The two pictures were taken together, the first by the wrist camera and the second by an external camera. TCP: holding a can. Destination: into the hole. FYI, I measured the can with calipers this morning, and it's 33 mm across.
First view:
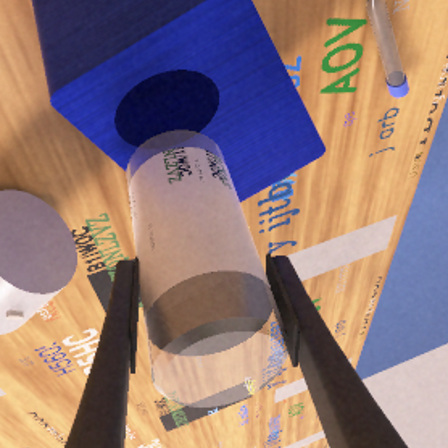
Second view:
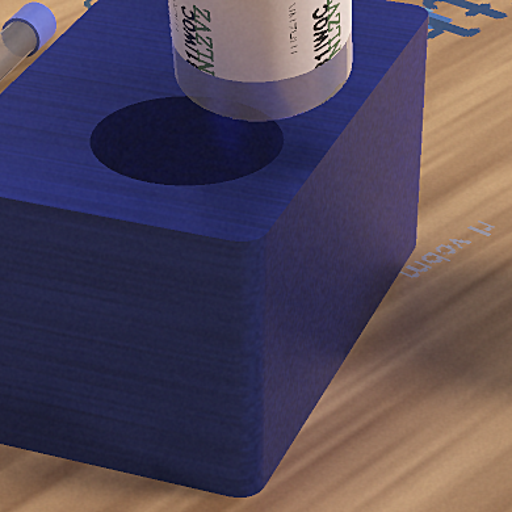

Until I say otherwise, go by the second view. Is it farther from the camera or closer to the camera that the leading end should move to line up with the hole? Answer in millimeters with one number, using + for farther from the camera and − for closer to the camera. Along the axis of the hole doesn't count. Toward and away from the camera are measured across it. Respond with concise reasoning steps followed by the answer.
The second view: leading end at [263, 71], hole at [186, 139]
The first view: leading end at [174, 165], hole at [168, 111]
Let g be the gap along the axis, d the offset away from the second view's camera, and s the offset to the right in the second view
s ≈ 14.1 mm
In the second view it looks 12.4 mm out along the axis: 0.89 g + 0.46 d - 0.01 s = 12.4
In the first view it looks -4.8 mm across the axis (right is positive): 0.55 d - 0.83 s = -4.8
Solving: g = 7.6 mm, d = 12.6 mm
Answer: -12.6
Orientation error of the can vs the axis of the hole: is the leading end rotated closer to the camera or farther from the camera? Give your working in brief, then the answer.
Leading end at [263, 71]
10 mm back along its center line: [261, 28]
If it were straight, that would be at [264, 21]
The difference has a component of 5.1 px closer to the camera
At about 2.3 px/mm, that's 5.1 / 2.3 = 2.2 mm
Its back end leans asin(2.2 / 10) = 13° that way, so its leading end points farther from the camera
Answer: Farther
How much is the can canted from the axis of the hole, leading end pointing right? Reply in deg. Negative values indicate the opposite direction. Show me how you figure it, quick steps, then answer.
Leading end at [263, 71]
10 mm back along its center line: [261, 28]
If it were straight, that would be at [264, 21]
The difference has a component of 3.1 px left
At about 5.47 px/mm, that's 3.1 / 5.47 = 0.6 mm
Its back end leans asin(0.6 / 10) = 3° that way, so its leading end points right
Answer: +3
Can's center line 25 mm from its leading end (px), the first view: [187, 220]
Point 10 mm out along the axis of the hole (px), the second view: [186, 89]
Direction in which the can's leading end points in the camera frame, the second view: [0.08, 0.69, 0.72]
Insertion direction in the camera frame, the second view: [0.02, 0.83, 0.55]
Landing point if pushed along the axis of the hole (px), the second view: [263, 108]
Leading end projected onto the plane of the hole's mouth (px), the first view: [168, 149]
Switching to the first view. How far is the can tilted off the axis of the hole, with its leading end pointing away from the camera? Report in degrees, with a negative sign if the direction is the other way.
+13
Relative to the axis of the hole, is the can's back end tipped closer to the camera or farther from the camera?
Closer
